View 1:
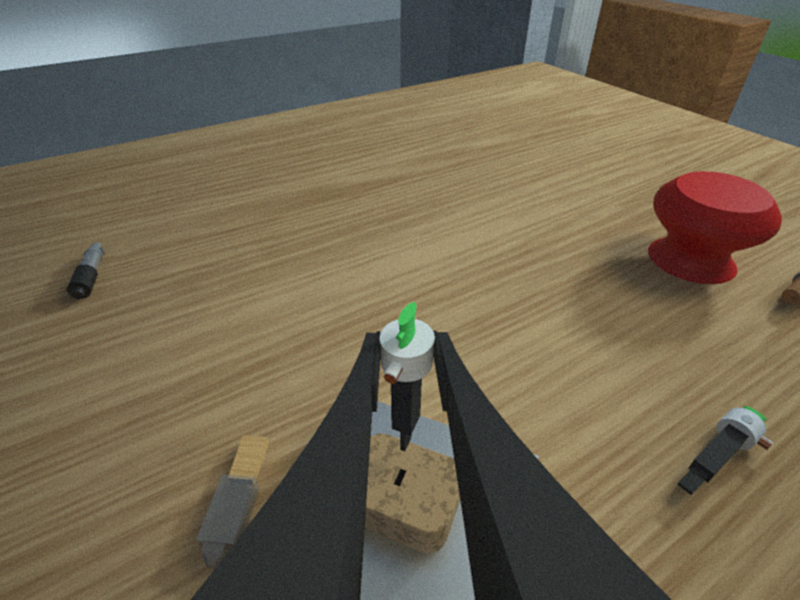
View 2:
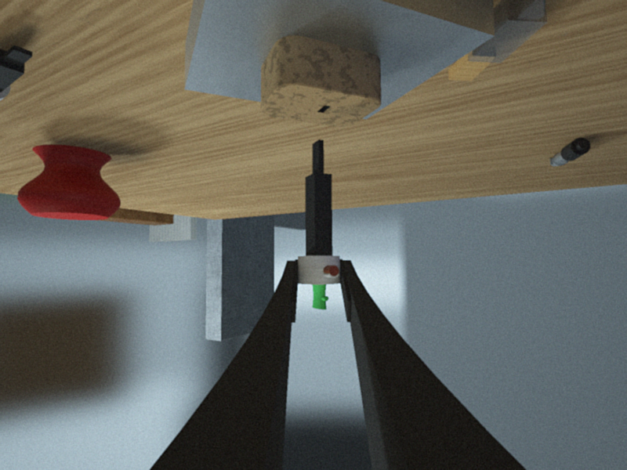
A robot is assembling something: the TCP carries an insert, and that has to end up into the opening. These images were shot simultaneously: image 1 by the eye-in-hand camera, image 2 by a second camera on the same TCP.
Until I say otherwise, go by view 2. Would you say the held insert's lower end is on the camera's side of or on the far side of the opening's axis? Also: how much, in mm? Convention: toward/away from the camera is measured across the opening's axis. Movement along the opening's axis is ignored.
Far side, 7.8 mm

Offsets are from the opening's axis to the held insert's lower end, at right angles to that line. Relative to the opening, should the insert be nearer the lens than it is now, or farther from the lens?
Nearer

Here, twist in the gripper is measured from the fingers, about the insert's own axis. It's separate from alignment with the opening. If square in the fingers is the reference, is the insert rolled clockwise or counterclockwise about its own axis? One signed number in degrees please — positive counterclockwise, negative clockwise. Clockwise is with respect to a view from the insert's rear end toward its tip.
-23

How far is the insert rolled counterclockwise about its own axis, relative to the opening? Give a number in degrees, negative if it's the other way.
0

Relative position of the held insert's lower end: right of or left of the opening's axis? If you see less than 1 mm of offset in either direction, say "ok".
Left

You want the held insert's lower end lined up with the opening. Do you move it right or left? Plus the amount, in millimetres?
Right, 2.6 mm
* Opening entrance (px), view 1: (400, 477)
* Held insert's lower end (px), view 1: (405, 444)
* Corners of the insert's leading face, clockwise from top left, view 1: (406, 436), (411, 438), (405, 452), (399, 450)
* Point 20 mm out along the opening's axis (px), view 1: (400, 448)
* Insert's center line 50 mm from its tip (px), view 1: (406, 357)
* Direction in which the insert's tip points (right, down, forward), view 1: [0.00, 0.76, 0.65]
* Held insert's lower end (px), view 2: (317, 142)
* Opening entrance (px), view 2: (323, 109)
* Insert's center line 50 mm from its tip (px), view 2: (318, 260)
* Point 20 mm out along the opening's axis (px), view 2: (324, 157)
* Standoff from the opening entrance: 11.1 mm
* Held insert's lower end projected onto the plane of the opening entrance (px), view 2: (317, 116)
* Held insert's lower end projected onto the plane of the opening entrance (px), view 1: (405, 459)
